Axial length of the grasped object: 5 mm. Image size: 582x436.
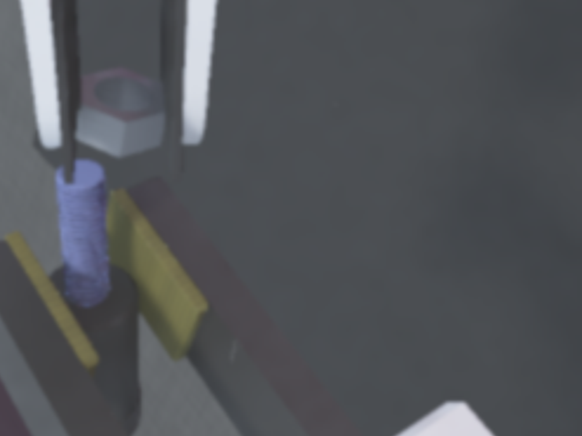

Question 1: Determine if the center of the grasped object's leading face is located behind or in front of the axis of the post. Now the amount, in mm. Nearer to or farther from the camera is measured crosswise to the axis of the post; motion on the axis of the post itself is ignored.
Behind, 0.7 mm
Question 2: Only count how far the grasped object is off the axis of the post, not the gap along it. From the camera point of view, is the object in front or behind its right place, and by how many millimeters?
Behind, 0.7 mm
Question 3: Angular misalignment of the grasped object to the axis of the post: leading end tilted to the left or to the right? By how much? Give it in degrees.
Left, 9°
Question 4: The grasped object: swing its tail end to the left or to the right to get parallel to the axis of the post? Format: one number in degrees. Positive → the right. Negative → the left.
-9
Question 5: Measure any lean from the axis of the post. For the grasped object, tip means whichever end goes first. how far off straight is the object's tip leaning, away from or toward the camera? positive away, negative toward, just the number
+4°
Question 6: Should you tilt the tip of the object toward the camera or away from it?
toward
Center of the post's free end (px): [80, 172]
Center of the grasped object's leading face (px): [117, 129]
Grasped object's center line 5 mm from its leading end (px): [123, 94]
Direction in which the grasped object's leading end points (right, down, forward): [-0.13, 0.76, 0.64]
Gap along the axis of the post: 5.5 mm
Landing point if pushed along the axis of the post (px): [118, 167]
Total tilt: 10°
